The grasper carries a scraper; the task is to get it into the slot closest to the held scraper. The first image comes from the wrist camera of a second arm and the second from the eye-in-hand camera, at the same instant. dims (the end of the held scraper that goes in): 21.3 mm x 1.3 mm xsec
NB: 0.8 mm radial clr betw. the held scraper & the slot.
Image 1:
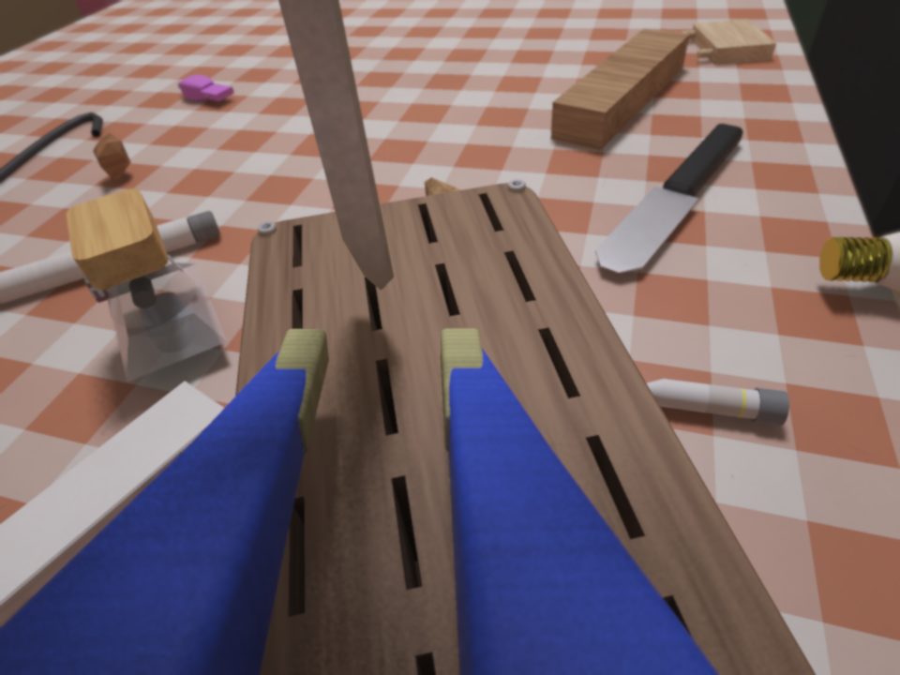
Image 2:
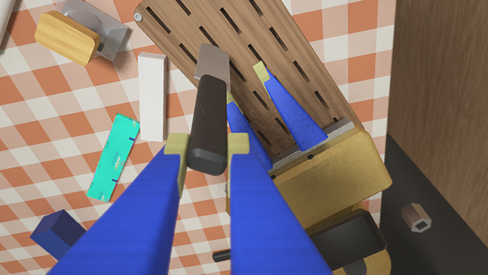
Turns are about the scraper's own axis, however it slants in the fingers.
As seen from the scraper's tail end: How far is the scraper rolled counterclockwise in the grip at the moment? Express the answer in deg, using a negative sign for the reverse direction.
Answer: -23
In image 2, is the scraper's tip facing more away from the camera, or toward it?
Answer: Away
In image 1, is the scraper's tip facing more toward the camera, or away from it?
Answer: Away
